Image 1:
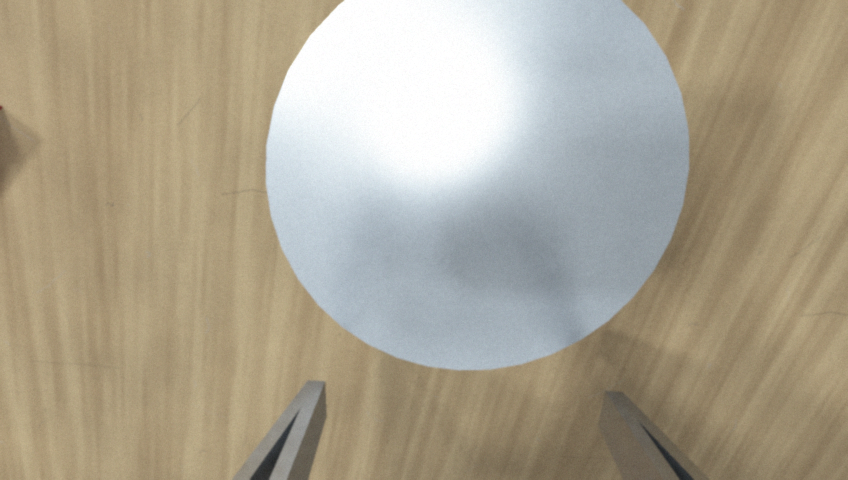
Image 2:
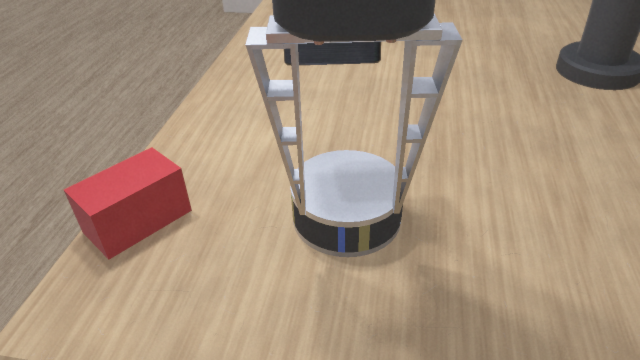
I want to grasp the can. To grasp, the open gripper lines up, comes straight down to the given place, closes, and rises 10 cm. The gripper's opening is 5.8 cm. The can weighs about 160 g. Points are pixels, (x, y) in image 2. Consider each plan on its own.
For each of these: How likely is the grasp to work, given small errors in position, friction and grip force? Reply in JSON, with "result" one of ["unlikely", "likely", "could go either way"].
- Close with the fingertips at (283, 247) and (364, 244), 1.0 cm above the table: {"result": "unlikely"}
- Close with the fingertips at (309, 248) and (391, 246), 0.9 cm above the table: {"result": "unlikely"}
